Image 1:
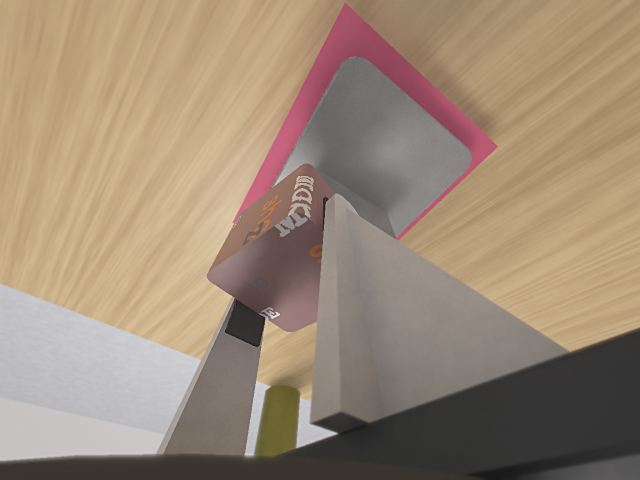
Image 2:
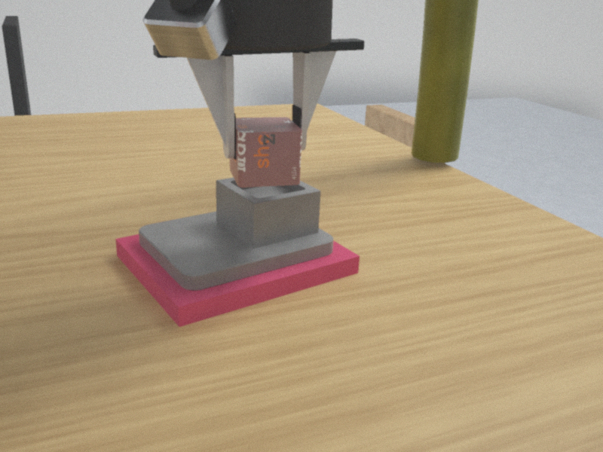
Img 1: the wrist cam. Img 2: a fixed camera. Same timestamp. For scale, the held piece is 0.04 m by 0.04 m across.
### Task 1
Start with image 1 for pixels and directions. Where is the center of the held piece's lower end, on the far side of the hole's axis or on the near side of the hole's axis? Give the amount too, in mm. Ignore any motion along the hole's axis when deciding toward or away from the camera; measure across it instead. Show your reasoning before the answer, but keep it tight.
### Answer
Image 1: leading end at [302, 224], hole at [329, 254]
Image 2: leading end at [263, 176], hole at [267, 185]
Let g be the gap along the axis, d the offset away from image 1's camera, and s the offset to the right in image 1
s ≈ -14.2 mm
In image 1 it looks -13.4 mm out along the axis: 0.65 g + 0.75 d + 0.06 s = -13.4
In image 2 it looks 5.8 mm out along the axis: 0.95 g + 0.29 d + 0.15 s = 5.8
Solving: g = 18.3 mm, d = -32.6 mm
Answer: 32.6 mm to the near side
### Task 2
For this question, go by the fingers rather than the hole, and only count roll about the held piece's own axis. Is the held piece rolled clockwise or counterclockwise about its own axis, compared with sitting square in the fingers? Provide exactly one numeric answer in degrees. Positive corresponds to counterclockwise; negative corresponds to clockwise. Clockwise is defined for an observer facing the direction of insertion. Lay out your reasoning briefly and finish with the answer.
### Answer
Across its leading end, its midline runs from [268, 190] to [329, 252]
Square in the fingers, that would run from [264, 194] to [334, 249]
So it's rolled about 8° clockwise
Answer: -8
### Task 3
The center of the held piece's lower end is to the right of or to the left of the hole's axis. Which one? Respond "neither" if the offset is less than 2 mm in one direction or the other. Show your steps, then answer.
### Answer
Leading end at [302, 224], hole at [329, 254]
Gap along the axis ≈ 18.3 mm
Pushed straight in, it lands at [304, 203]
Its miss has a component of 26.6 px left
Scale that way ≈ 1.88 px/mm
Offset = 26.6 / 1.88 = 14.1 mm
Answer: Left
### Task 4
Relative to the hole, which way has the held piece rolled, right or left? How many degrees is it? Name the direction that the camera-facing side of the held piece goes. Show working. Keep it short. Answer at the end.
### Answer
Across its leading end, its midline runs from [268, 190] to [329, 252]
Matched to the hole, that would run from [259, 201] to [339, 244]
So it's rolled about 19° right
Answer: 19 deg right
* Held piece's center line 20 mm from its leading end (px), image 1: [297, 254]
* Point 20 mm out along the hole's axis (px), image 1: [329, 280]
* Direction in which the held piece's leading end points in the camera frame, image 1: [0.00, -0.61, 0.80]
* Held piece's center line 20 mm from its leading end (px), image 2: [264, 146]
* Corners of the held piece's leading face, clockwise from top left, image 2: [228, 168], [286, 166], [301, 184], [238, 187]
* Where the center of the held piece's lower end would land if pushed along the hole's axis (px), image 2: [263, 202]
